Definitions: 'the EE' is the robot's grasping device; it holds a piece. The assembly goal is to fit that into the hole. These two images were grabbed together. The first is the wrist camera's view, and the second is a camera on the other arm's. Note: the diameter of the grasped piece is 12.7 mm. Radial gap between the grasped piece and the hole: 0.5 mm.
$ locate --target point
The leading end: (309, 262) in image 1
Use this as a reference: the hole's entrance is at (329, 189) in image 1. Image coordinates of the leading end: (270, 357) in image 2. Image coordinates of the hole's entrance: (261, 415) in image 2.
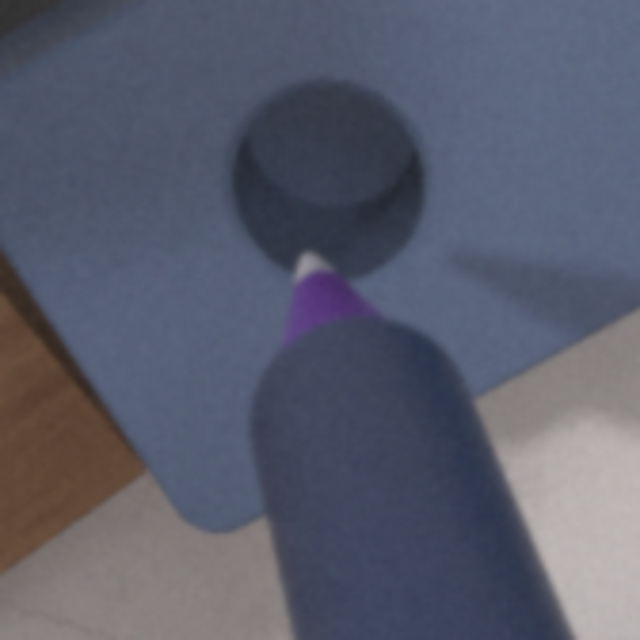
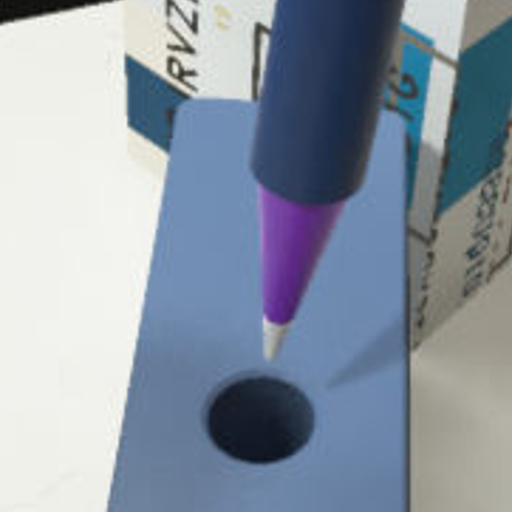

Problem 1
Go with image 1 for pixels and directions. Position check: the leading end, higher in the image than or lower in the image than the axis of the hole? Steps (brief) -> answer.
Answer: Leading end at (309, 262), hole at (329, 189)
Gap along the axis ≈ 13.9 mm
Pushed straight in, it lands at (312, 210)
Its miss has a component of 20.7 px toward the bottom of the picture
Scale that way ≈ 14.28 px/mm
Offset = 20.7 / 14.28 = 1.4 mm
Answer: Lower
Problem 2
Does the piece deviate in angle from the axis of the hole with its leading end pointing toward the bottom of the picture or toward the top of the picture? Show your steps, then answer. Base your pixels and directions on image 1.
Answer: Leading end at (309, 262)
50 mm back along its center line: (408, 569)
If it were straight, that would be at (294, 532)
The difference has a component of 42.9 px toward the bottom of the picture
At about 18.96 px/mm, that's 42.9 / 18.96 = 2.3 mm
Its rear end leans asin(2.3 / 50) = 3° that way, so its leading end points toward the top of the picture
Answer: Up
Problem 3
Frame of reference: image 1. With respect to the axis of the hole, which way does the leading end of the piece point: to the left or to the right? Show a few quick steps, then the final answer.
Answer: Leading end at (309, 262)
50 mm back along its center line: (408, 569)
If it were straight, that would be at (294, 532)
The difference has a component of 111.0 px to the right
At about 20.17 px/mm, that's 111.0 / 20.17 = 5.5 mm
Its rear end leans asin(5.5 / 50) = 6° that way, so its leading end points to the left
Answer: Left
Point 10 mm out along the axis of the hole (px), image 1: (328, 225)
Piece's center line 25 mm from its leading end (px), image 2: (301, 201)
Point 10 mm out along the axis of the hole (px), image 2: (264, 365)
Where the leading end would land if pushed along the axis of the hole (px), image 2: (266, 427)
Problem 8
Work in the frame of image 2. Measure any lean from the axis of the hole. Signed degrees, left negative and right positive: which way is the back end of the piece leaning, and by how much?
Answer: +5°
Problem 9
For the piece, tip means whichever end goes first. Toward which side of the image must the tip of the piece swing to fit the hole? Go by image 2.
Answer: Right
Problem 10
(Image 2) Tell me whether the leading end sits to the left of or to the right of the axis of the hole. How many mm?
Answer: 0.7 mm right
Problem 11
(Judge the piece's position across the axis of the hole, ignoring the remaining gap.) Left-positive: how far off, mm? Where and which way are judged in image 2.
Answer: -0.7 mm
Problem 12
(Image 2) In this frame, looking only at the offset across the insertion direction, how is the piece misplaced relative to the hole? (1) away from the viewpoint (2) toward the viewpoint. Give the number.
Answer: 2
